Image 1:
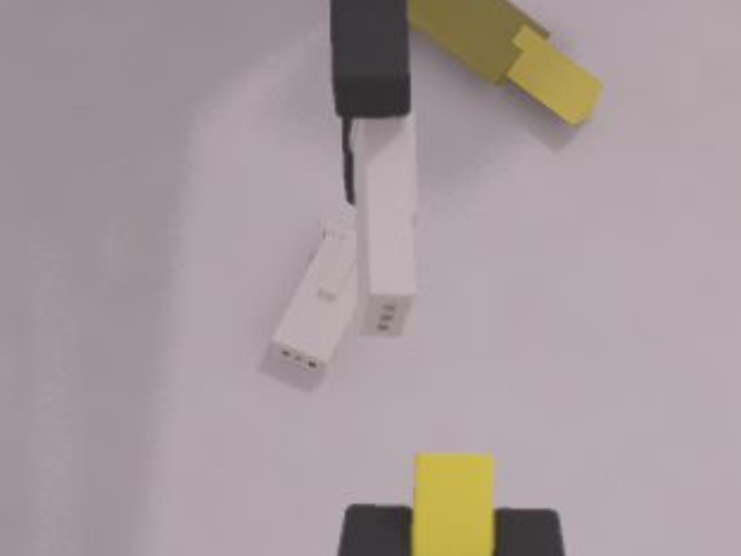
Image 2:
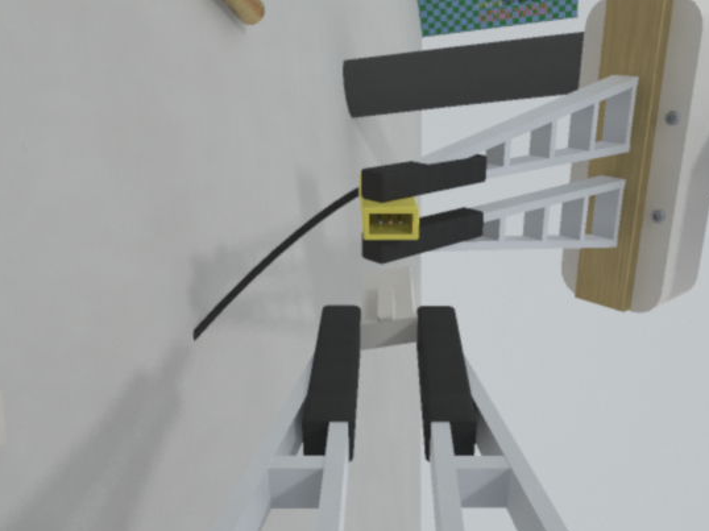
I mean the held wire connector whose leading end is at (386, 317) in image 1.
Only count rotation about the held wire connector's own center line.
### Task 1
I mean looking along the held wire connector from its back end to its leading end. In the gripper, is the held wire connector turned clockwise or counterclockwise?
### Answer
counterclockwise
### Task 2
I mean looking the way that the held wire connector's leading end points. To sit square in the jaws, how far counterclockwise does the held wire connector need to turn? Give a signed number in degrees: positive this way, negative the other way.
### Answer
-10
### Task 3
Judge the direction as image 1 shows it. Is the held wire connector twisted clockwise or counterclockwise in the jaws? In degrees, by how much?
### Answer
clockwise, 10 deg
